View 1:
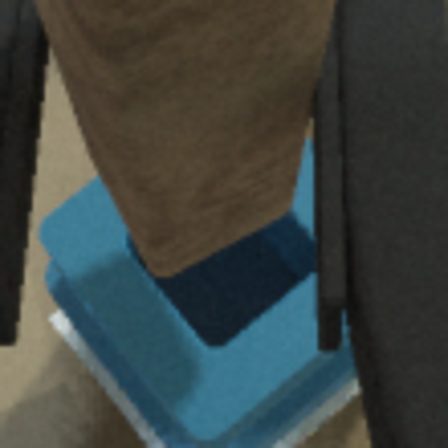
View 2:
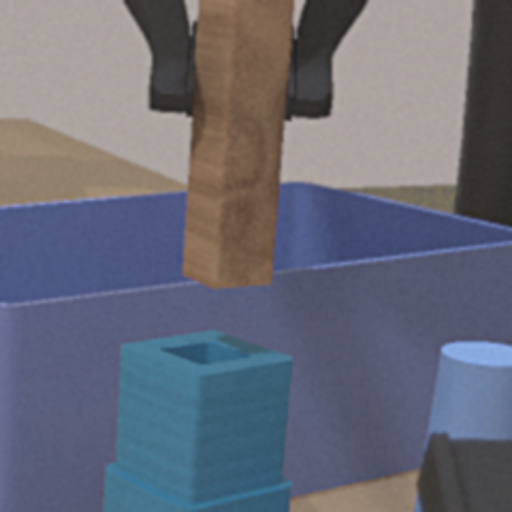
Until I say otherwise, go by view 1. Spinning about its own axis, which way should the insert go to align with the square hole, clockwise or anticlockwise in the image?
It should go anticlockwise.
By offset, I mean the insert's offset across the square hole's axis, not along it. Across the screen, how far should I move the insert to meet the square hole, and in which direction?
2.7 mm to the right
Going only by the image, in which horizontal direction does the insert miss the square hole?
Leftward
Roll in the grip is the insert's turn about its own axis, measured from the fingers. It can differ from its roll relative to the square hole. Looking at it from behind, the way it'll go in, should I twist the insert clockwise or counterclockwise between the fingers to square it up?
clockwise
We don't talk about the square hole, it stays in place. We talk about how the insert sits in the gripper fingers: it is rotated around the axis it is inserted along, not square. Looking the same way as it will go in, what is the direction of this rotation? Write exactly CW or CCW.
CCW
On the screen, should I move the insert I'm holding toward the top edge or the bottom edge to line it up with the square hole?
bottom
